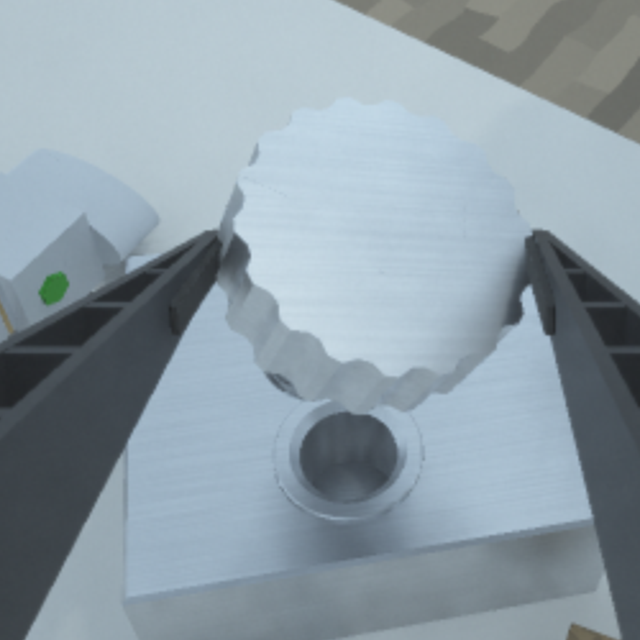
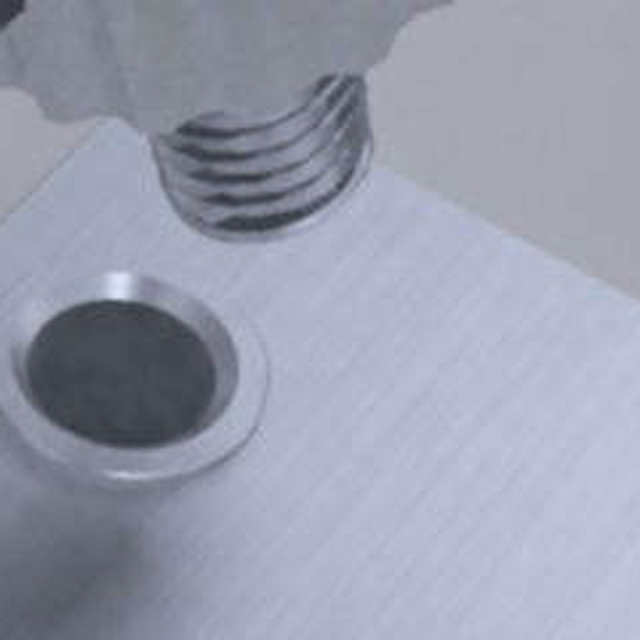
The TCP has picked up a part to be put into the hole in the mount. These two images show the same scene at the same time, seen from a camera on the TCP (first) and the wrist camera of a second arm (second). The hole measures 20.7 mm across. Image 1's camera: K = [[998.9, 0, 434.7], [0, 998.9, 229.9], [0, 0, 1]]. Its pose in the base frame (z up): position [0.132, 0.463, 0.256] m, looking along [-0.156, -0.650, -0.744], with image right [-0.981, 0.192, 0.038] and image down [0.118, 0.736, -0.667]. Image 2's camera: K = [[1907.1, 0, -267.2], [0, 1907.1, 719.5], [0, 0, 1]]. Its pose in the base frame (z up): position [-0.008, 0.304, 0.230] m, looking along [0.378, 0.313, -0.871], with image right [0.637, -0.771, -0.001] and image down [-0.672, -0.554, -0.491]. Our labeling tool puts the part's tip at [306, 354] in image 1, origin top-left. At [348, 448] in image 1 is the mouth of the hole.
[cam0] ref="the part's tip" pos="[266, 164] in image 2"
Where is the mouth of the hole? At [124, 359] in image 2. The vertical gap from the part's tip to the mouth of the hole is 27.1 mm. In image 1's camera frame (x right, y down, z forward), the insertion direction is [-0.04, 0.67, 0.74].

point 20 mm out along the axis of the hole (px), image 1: [345, 396]
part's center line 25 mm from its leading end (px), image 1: [343, 299]
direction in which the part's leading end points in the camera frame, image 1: [-0.36, 0.48, 0.80]
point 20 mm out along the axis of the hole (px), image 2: [160, 226]
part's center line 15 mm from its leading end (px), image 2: [244, 56]
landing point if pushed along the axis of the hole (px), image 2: [205, 351]
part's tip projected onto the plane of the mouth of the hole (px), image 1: [313, 428]
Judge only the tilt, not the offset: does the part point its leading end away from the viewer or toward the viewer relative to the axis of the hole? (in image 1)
away
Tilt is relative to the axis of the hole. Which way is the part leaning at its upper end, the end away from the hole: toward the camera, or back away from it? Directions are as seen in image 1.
Toward the camera
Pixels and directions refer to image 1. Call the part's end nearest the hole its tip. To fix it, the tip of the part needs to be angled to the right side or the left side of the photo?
It needs to be angled to the right side.
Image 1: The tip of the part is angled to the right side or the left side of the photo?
It is angled to the left side.
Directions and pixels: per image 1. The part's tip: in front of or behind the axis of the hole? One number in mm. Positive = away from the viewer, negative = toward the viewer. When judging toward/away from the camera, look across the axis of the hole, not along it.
5.8
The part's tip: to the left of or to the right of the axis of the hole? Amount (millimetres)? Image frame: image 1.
6.9 mm left
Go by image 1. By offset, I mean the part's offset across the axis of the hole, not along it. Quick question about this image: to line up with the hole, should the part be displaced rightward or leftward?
It should be displaced rightward.
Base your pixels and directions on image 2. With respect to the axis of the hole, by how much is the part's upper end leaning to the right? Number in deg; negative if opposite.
-19
